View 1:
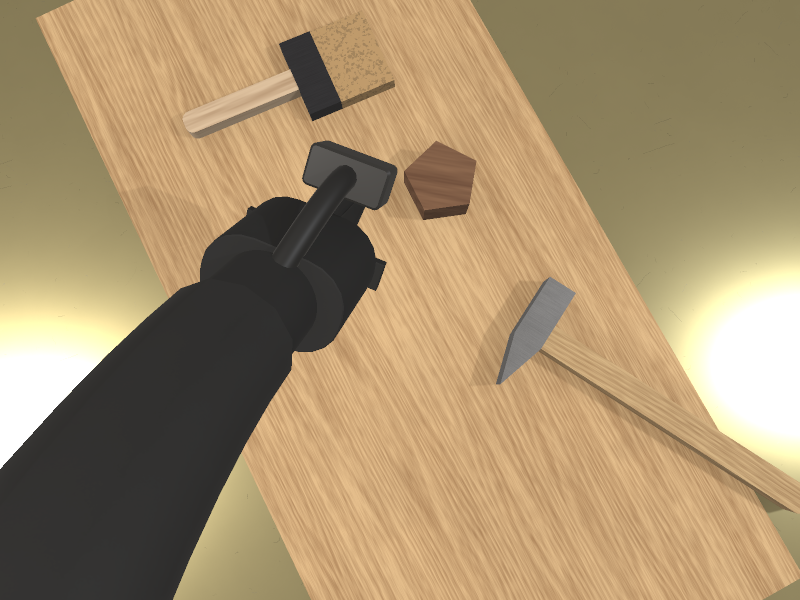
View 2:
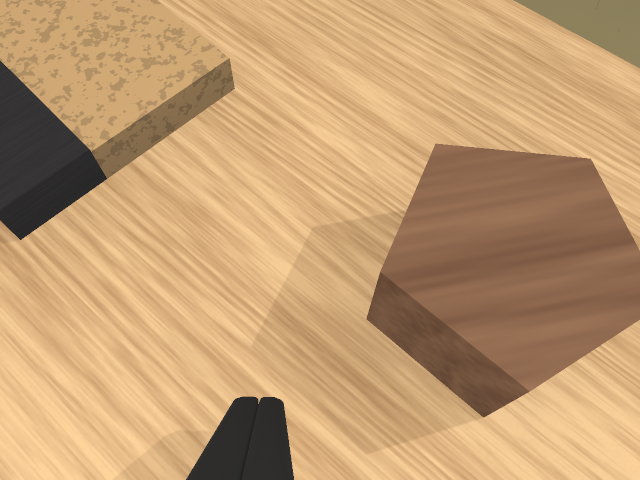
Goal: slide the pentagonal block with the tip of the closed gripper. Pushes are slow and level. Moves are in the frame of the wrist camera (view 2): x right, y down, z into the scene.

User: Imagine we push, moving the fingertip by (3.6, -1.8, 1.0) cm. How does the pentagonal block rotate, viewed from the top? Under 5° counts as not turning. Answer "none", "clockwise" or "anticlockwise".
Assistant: none
